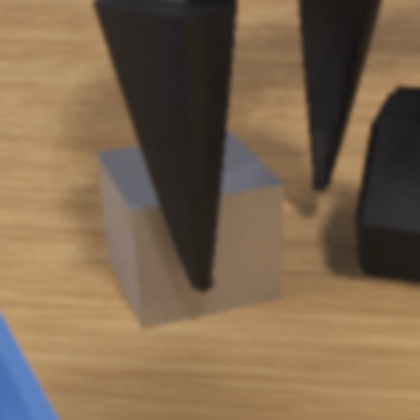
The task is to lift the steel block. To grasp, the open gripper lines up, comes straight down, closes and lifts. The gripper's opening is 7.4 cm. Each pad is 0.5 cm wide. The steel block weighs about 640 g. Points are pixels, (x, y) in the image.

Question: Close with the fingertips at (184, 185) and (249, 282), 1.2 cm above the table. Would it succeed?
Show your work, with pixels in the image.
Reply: Way in: clear.
The fingers overlap it by 2.8 cm from their tips.
Width at the pads: 4.5 cm
Once gripped, the pads press on it about 5° from head-on.
Weight: about 640 g
Center of mass: (189, 226), 1.1 cm horizontally from the middle of where it's gripped
The pads can hold that.
Answer: Yes
